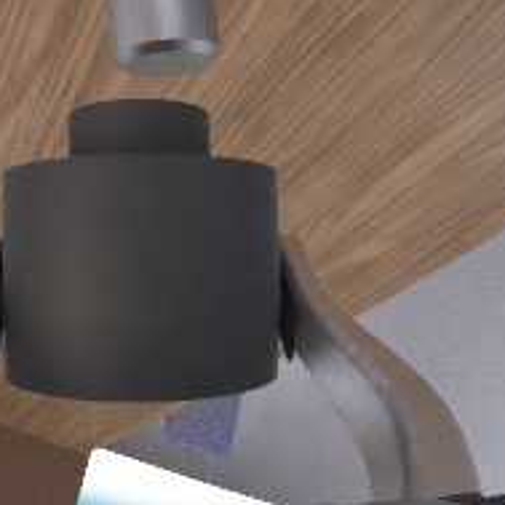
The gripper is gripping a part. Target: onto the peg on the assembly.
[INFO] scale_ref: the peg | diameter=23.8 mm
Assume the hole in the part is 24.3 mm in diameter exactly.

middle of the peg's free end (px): [167, 65]
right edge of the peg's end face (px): [213, 61]
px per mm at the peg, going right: 4.6
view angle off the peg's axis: 74 degrees
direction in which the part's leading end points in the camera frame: [-0.01, -1.00, -0.02]
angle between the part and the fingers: 54 degrees
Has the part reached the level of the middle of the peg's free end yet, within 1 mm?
no
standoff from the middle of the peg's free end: 11.9 mm
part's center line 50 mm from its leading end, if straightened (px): [159, 360]
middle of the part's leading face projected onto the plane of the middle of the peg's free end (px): [133, 60]
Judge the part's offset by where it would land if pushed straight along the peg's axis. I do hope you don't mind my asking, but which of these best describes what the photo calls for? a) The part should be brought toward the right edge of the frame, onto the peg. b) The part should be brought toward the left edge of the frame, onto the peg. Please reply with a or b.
a
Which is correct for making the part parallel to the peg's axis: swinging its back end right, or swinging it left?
right
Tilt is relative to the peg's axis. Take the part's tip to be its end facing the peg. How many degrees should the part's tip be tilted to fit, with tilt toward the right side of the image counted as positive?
-4°
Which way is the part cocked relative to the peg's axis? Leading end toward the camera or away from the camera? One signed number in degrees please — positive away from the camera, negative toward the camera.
+1
